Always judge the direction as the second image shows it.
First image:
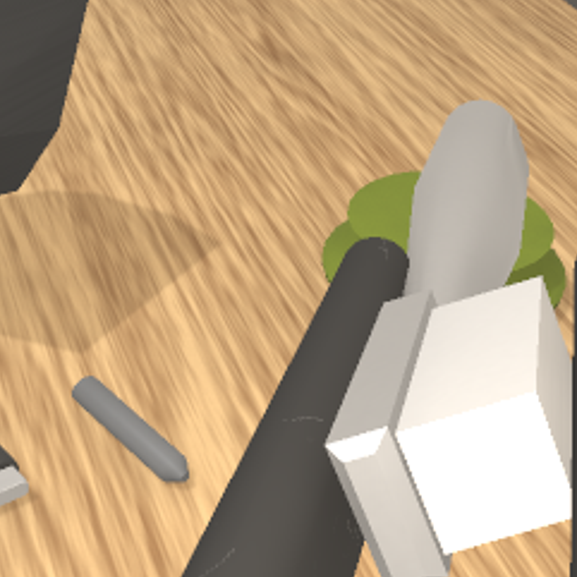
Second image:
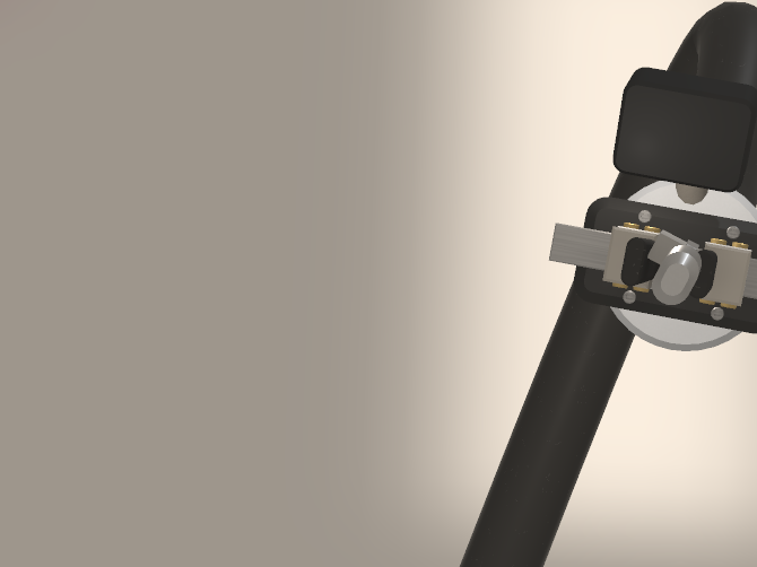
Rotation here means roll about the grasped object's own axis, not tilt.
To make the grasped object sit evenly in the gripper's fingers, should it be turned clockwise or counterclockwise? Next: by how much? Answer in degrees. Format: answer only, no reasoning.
Counterclockwise, 18°
